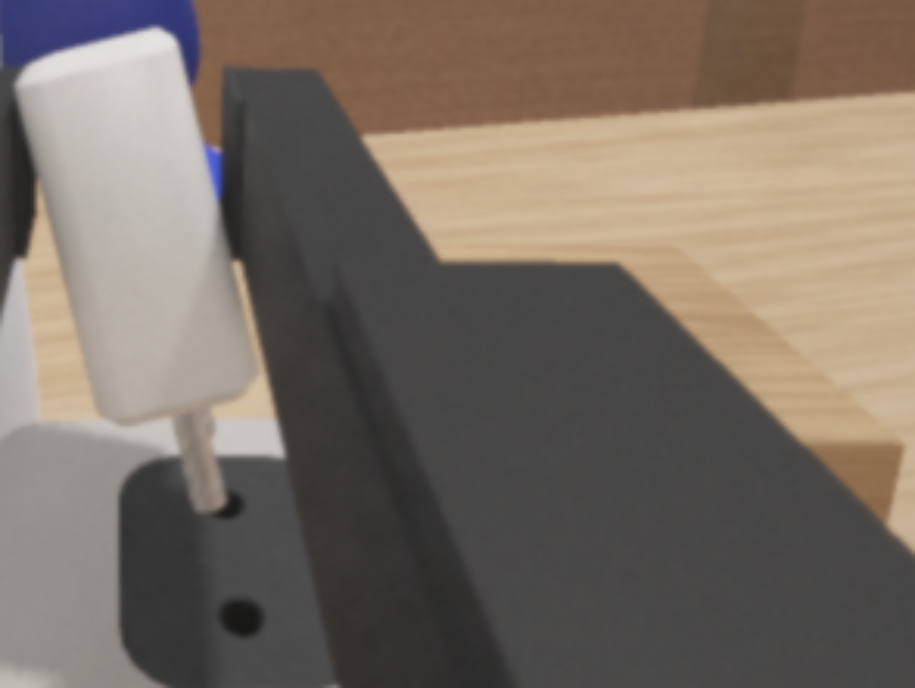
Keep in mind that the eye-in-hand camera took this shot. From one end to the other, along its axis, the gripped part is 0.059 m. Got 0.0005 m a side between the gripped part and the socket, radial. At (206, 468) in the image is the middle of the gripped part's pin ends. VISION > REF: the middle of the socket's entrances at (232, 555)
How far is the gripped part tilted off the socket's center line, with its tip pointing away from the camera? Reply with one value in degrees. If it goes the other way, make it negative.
-13
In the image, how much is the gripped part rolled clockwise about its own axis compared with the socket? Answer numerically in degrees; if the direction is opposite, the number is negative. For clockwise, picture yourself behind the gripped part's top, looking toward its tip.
1
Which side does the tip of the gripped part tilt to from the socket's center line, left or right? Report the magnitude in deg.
16 degrees right
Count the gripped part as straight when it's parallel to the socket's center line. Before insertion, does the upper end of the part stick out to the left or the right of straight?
left
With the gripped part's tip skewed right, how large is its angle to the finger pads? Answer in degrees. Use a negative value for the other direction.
15
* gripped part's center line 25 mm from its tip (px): (161, 288)
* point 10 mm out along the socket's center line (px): (234, 494)
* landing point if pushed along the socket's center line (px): (204, 553)
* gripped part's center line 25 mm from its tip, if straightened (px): (210, 303)
